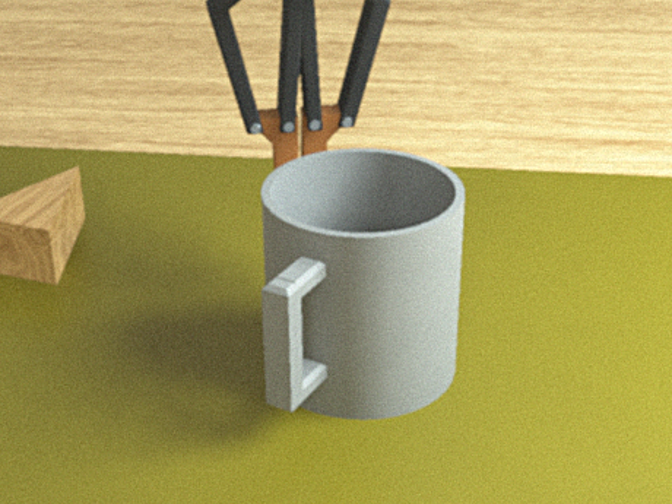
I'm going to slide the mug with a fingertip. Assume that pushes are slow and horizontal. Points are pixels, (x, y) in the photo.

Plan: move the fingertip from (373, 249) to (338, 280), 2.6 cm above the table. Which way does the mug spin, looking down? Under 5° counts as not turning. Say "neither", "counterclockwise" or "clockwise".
counterclockwise
